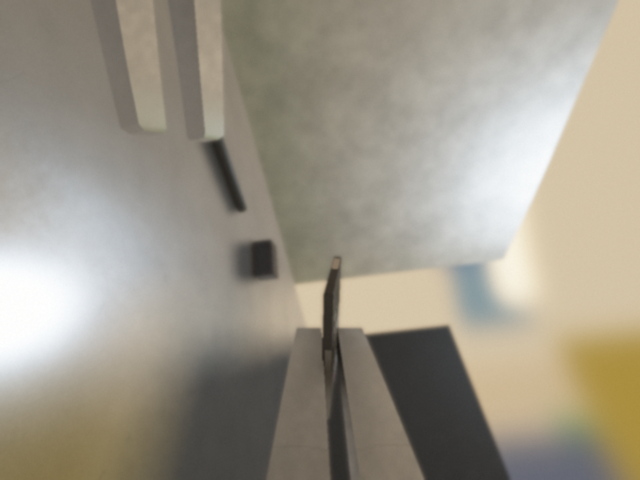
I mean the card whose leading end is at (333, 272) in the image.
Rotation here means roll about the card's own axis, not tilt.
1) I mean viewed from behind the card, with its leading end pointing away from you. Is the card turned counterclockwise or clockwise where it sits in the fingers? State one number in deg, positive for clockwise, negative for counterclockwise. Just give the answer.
-9
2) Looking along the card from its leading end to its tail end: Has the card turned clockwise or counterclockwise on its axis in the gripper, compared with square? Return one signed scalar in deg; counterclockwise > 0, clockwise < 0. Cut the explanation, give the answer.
-9
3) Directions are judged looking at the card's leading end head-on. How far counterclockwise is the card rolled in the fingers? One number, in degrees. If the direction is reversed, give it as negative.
-9
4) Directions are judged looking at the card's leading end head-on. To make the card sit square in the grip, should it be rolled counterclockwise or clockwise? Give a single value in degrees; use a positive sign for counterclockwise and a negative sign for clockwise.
9
